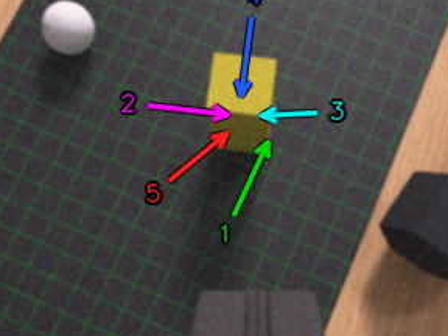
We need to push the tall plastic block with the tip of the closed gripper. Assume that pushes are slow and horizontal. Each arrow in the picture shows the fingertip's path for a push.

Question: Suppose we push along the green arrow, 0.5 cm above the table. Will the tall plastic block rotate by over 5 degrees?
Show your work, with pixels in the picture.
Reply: The push goes from (234, 214) to (267, 142).
In the picture, it goes mostly up.
The center of mass is at (243, 108). Projected to the push's height, it's at (244, 125).
The push's line passes right of the center of mass.
Pushing up, right of the center of mass, turns it counterclockwise.
Answer: Yes.
